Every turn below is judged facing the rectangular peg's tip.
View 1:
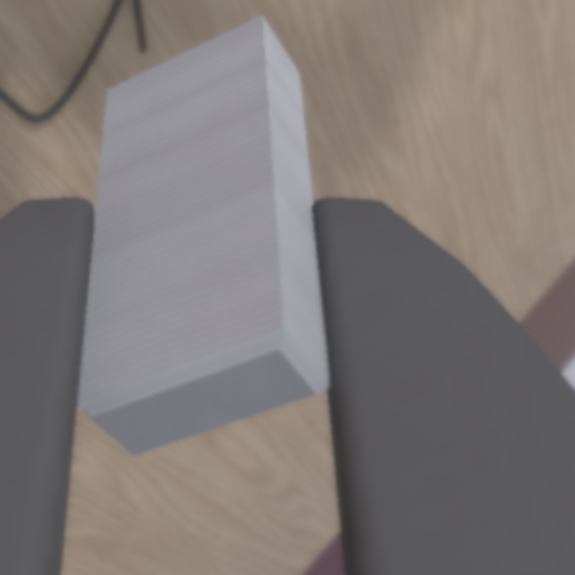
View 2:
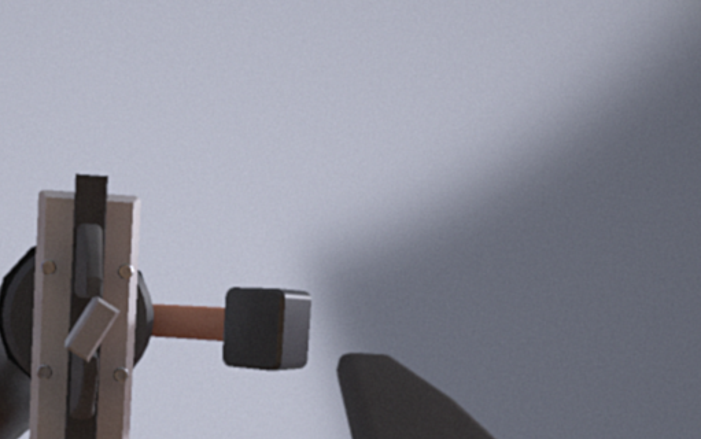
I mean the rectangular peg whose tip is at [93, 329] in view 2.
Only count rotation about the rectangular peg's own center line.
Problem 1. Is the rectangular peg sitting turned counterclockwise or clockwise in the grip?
clockwise
